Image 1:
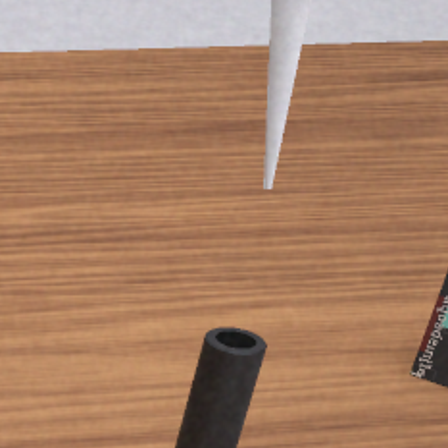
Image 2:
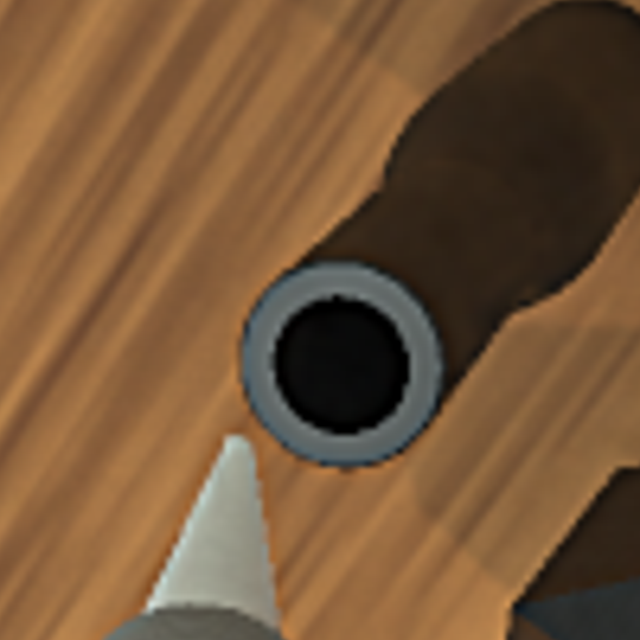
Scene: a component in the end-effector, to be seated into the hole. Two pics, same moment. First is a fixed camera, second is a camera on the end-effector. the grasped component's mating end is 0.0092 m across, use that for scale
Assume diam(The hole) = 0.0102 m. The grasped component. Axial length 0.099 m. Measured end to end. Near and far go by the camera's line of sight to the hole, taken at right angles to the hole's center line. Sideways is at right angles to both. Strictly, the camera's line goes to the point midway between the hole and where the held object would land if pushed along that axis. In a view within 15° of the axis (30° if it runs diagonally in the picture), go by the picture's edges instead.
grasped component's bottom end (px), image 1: (267, 188)
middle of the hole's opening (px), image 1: (236, 339)
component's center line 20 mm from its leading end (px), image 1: (278, 102)
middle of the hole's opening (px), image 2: (341, 366)
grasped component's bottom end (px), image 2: (238, 451)
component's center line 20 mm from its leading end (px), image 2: (223, 550)
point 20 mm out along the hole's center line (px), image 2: (285, 427)
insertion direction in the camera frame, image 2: [0.17, -0.39, 0.90]
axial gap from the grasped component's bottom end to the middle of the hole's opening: 41.0 mm
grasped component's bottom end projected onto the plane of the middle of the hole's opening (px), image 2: (360, 321)
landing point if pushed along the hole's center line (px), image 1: (224, 341)

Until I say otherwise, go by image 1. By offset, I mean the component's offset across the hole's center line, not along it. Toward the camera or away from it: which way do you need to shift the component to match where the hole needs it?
Away

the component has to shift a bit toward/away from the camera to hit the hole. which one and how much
away, 2.5 mm

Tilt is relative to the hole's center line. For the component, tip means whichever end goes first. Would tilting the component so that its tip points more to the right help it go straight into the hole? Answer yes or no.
no

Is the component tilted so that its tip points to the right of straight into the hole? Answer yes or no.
yes

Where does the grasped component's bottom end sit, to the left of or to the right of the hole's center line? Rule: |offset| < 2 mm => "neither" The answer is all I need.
left

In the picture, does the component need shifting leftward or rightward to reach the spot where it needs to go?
It needs shifting rightward.

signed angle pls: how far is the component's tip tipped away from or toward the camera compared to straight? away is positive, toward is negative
-6°

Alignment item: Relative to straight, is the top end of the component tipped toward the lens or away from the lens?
The top end is tipped 6° away from the lens.
